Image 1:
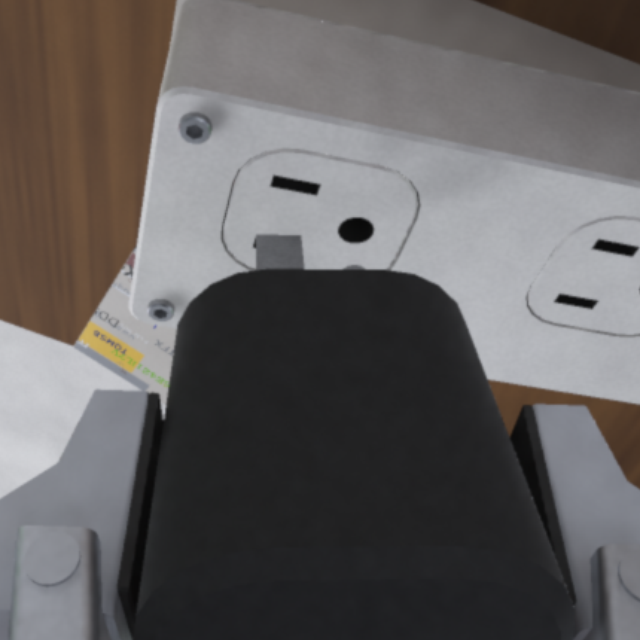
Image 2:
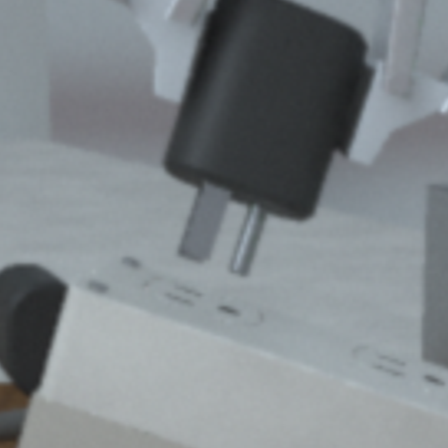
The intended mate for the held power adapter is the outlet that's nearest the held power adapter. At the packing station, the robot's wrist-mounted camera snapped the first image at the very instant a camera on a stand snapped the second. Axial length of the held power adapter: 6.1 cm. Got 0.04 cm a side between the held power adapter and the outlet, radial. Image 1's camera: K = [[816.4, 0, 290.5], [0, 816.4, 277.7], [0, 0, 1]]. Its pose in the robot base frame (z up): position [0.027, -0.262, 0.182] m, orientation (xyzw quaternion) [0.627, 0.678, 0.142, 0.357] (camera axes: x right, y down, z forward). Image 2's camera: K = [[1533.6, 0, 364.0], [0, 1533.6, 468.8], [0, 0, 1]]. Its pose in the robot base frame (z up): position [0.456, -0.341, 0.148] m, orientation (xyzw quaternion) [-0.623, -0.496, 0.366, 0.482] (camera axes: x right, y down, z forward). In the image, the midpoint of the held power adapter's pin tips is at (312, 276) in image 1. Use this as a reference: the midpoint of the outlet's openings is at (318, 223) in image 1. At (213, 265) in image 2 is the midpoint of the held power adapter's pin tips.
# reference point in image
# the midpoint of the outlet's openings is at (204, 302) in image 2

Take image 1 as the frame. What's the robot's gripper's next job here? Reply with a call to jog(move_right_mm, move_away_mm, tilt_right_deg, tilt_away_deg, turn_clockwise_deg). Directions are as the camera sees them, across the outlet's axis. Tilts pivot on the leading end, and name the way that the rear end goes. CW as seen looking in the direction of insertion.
jog(0.9, -2.1, -3, 14, 12)
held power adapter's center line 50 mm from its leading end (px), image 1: (344, 560)
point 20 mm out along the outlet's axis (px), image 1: (319, 324)
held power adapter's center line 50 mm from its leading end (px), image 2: (281, 58)
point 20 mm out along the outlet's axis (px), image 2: (230, 220)
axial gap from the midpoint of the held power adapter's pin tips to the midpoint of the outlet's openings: 9.1 mm
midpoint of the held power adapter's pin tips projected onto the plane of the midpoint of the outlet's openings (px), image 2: (201, 303)
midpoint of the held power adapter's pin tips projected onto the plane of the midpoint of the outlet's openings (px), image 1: (312, 233)
